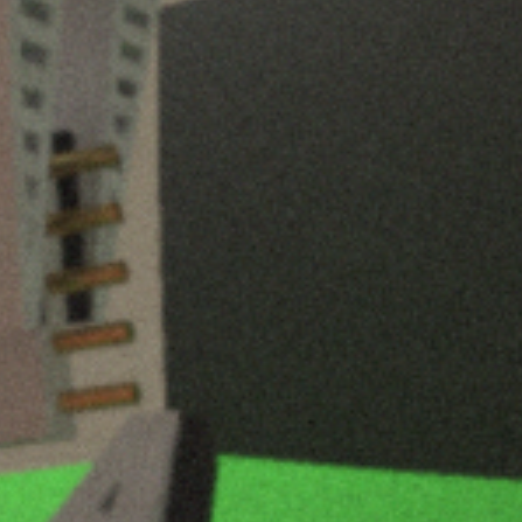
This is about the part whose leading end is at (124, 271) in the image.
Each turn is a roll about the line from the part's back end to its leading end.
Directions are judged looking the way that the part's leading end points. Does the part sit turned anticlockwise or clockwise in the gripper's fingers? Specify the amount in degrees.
10 deg anticlockwise

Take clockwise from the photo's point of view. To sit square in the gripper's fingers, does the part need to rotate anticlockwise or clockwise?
Anticlockwise

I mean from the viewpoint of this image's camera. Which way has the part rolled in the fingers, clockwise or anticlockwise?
Clockwise
